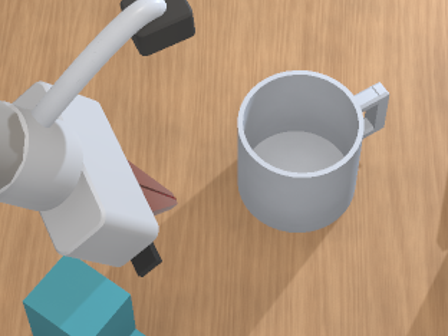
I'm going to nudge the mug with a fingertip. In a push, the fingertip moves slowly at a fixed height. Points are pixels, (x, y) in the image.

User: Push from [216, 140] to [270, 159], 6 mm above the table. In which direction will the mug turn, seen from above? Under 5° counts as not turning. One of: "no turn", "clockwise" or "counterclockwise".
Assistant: no turn
